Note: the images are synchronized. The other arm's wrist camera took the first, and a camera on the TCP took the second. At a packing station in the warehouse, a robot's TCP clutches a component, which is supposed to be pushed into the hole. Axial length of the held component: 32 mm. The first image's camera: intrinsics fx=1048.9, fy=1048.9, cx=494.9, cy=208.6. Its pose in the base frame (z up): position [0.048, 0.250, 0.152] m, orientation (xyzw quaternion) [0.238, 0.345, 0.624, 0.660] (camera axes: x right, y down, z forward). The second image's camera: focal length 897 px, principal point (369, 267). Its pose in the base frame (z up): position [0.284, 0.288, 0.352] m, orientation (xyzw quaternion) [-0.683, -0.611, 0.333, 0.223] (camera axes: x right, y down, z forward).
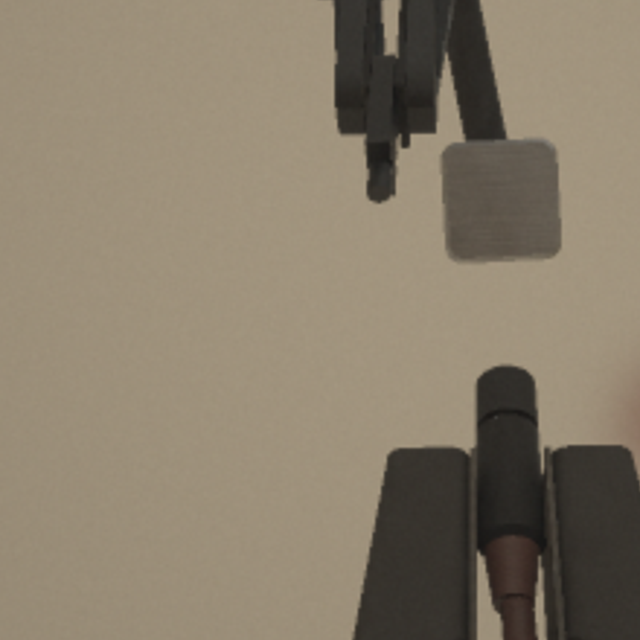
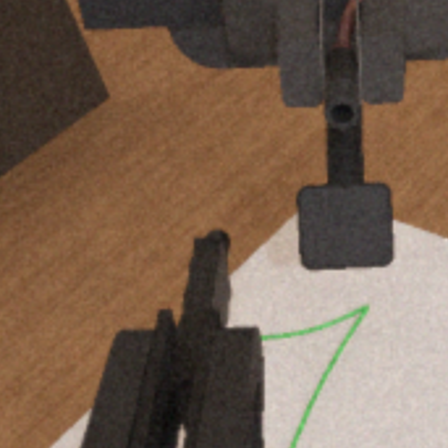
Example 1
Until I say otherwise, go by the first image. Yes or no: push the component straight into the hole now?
No. Swing the component's back end 4.6 degrees away from the viewer, pivoting on its tip. Move the component 0.019 m to the right and 0.008 m toward the viewer. Then push it straight in.
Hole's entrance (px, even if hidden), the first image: (505, 383)
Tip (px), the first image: (378, 194)
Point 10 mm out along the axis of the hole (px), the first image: (503, 327)
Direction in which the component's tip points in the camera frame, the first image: [0.04, 0.67, -0.74]
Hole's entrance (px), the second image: (342, 114)
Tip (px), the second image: (218, 238)
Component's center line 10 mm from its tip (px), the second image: (210, 283)
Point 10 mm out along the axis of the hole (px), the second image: (342, 140)
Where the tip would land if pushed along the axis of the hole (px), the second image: (243, 90)
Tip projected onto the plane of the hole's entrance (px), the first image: (352, 420)
